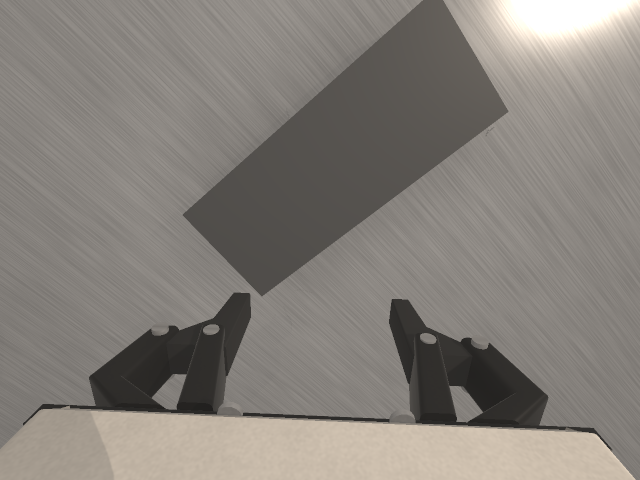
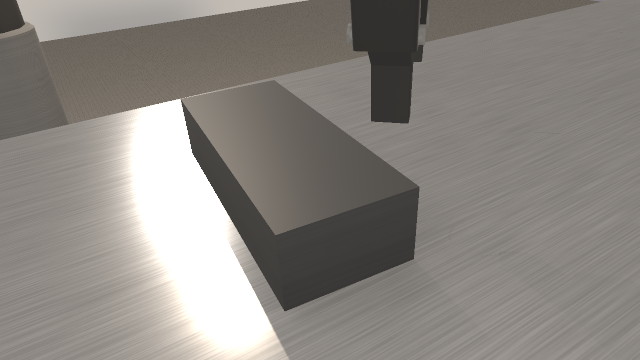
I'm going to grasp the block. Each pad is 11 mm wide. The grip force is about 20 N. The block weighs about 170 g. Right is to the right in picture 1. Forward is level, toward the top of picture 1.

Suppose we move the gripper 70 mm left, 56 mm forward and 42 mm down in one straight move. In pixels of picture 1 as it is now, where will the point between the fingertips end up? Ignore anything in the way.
(165, 147)

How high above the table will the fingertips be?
13 mm

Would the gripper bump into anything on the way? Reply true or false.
true
